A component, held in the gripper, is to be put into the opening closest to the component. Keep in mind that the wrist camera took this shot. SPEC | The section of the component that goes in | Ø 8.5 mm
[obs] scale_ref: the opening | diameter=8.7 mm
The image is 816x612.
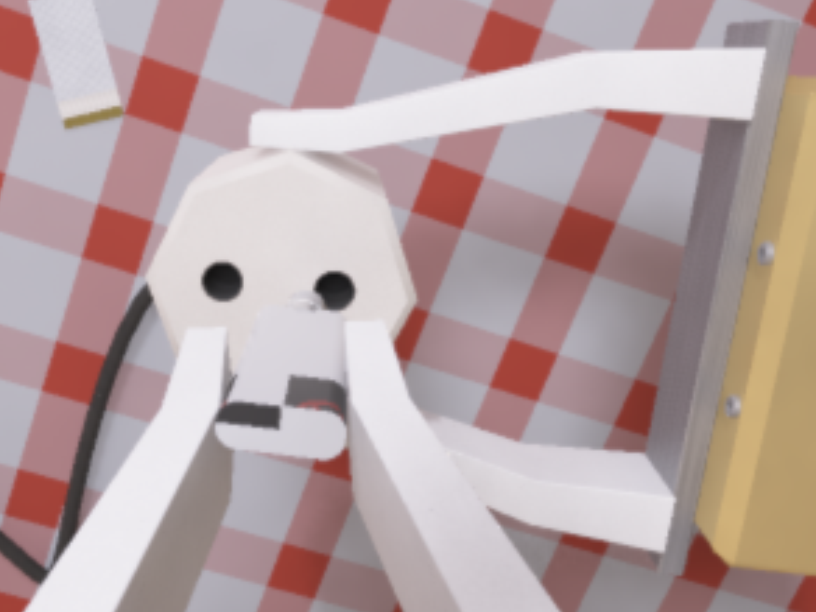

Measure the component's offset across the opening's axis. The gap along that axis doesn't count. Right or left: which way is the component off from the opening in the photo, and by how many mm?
Left, 6.1 mm
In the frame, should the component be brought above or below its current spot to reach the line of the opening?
Above
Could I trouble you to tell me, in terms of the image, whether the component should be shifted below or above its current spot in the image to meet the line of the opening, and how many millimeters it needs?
Above, 3.6 mm
